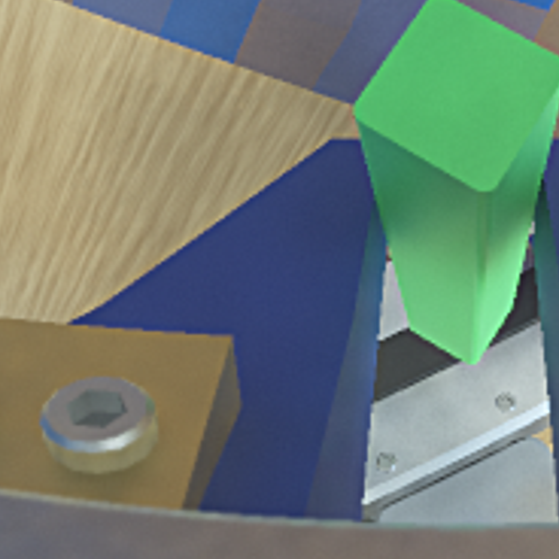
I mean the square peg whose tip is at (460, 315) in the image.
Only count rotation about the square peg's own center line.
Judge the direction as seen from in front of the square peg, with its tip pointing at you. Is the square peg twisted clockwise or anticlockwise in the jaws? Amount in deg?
31.5° anticlockwise

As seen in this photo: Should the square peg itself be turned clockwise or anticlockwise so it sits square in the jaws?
anticlockwise

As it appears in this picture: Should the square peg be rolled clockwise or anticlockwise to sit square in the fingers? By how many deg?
31.5° anticlockwise
